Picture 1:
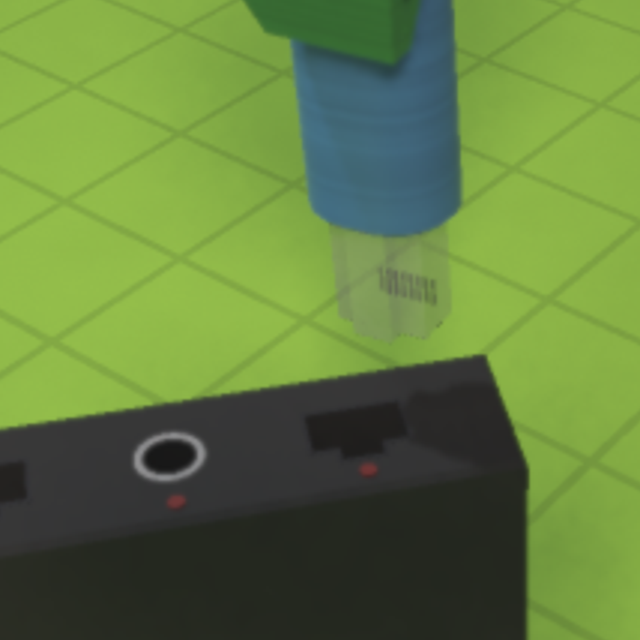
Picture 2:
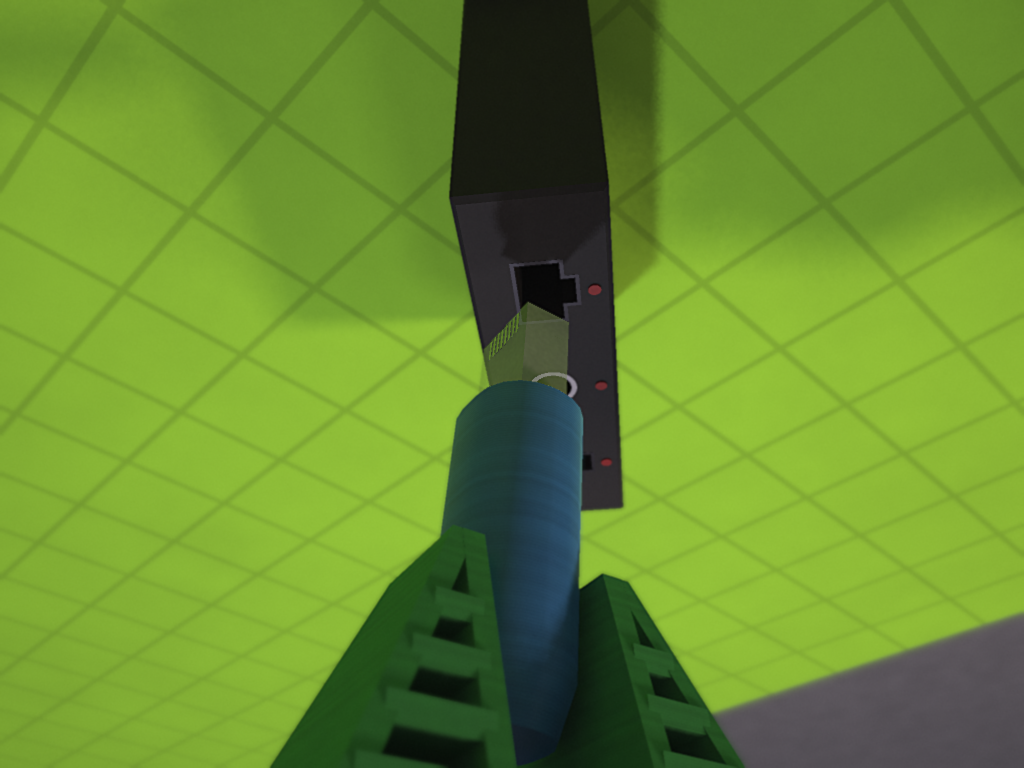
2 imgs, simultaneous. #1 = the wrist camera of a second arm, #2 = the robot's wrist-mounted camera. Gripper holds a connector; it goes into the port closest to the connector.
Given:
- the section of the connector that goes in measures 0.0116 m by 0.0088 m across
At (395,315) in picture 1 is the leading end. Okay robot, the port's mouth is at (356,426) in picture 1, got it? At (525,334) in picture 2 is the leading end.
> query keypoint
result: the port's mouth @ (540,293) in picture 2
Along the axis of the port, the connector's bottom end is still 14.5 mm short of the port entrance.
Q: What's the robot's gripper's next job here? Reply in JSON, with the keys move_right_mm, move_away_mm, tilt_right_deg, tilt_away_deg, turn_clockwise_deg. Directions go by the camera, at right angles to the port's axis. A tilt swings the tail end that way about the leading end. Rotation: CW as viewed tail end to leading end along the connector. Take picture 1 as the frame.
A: {"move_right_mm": -5.8, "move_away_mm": -2.6, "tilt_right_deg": 1, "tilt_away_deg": -4, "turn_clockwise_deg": -39}
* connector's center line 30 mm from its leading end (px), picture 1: (376,77)
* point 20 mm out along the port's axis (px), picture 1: (344,294)
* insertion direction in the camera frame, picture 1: [-0.02, 0.71, 0.70]
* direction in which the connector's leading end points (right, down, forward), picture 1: [0.00, 0.75, 0.66]
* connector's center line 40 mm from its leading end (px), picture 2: (504,600)
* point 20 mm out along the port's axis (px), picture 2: (543,391)
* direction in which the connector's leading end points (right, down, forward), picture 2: [0.07, -0.76, 0.64]
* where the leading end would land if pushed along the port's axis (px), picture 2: (524,264)
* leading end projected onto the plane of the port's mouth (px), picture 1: (401,409)
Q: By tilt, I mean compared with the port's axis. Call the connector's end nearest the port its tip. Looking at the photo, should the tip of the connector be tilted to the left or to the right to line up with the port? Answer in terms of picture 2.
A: To the left.
